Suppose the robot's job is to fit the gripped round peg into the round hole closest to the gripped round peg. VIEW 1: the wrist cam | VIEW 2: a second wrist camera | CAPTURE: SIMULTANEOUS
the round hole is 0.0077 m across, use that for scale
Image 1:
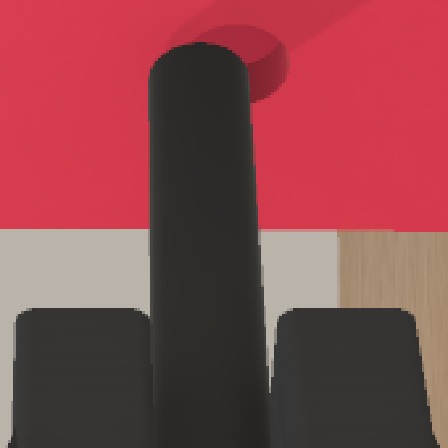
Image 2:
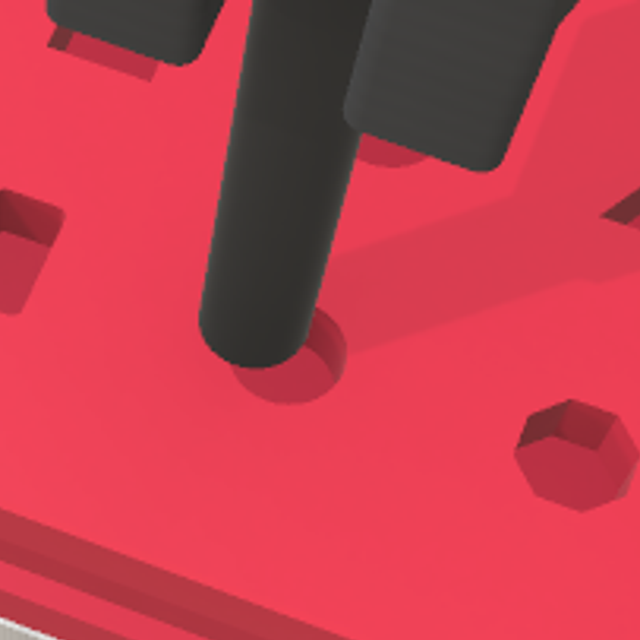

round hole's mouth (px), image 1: (234, 66)
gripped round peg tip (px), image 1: (198, 77)
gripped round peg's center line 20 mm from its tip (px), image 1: (206, 286)
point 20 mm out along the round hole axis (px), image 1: (247, 274)
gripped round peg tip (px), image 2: (253, 323)
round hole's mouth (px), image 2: (287, 351)
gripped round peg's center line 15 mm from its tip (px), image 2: (289, 157)
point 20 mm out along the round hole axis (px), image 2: (344, 131)
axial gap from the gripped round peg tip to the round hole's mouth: 1.4 mm
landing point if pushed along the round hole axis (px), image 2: (250, 336)
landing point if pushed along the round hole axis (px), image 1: (197, 64)

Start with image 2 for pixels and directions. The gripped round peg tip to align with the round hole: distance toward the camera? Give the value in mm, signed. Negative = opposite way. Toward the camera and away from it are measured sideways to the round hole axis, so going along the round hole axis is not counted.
0.5
